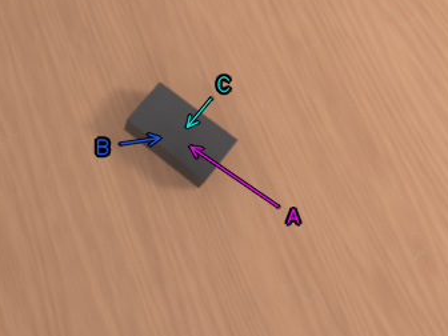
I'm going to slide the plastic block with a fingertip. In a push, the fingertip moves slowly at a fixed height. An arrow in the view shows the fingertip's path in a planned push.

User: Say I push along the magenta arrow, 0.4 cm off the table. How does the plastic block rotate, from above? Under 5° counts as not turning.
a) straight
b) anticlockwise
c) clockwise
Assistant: a
